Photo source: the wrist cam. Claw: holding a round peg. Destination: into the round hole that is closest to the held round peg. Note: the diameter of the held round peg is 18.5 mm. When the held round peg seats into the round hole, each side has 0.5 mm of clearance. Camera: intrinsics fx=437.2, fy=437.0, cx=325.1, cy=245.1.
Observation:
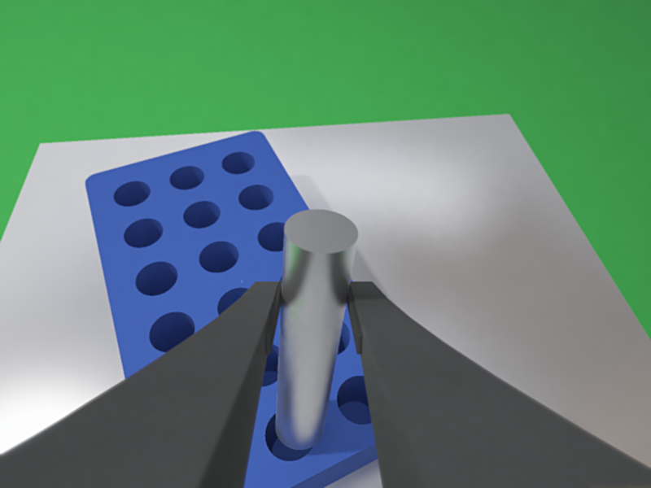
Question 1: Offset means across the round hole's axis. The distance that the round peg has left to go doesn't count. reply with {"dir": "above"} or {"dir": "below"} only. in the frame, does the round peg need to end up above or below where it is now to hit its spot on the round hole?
{"dir": "below"}
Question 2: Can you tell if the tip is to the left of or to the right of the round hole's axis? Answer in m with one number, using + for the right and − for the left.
0.0035
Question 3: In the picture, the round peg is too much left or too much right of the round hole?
Too much right
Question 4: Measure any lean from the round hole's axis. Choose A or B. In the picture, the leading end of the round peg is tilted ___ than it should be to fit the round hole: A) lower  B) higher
A
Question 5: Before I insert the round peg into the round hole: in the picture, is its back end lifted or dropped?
Lifted
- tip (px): (299, 425)
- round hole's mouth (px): (290, 433)
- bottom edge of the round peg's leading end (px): (299, 449)
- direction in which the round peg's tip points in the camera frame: [-0.09, 0.78, 0.62]
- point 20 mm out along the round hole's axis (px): (288, 418)
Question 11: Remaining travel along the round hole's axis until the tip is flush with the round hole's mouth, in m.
Can't tell exactly from nearly end-on: about 0.0000 to 0.0150 m. A look from the side would help.
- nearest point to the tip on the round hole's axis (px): (290, 431)
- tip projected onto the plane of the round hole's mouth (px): (300, 427)
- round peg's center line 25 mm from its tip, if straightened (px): (298, 405)
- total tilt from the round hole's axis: 15 degrees
